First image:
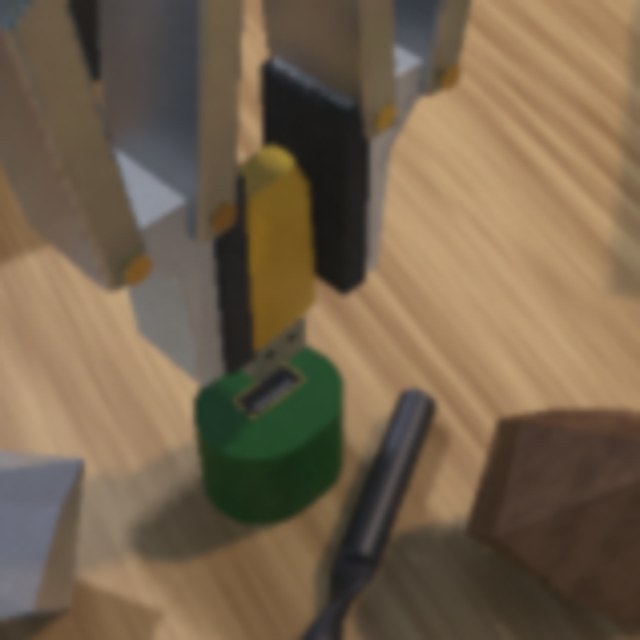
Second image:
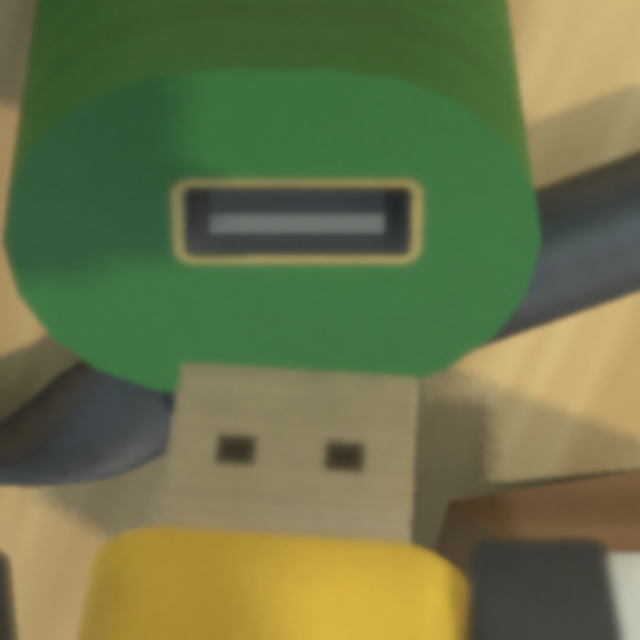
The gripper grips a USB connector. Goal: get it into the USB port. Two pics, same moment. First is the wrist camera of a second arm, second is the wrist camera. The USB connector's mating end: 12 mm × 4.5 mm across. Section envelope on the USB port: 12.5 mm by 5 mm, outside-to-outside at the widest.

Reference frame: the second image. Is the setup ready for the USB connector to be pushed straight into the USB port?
Not yet. Swing the USB connector's rear end 5° right, pivoting on its tip. Shift the USB connector 2.1 mm toward the camera. Then slide it straight in.
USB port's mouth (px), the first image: [269, 389]
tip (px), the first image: [275, 357]
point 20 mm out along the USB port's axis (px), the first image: [264, 317]
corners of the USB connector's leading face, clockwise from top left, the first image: [241, 370], [290, 331], [308, 344], [259, 384]
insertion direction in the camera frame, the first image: [0.02, 0.70, 0.71]
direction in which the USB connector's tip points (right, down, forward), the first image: [0.06, 0.64, 0.76]
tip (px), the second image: [298, 397]
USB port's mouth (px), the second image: [297, 221]
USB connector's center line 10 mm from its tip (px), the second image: [283, 555]
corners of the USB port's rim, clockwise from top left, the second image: [181, 186], [413, 186], [410, 255], [183, 256]
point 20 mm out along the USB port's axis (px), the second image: [299, 504]
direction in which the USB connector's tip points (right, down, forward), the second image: [0.10, -0.57, 0.82]
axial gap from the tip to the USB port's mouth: 11.0 mm
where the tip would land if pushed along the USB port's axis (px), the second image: [297, 250]
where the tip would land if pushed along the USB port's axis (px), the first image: [277, 396]
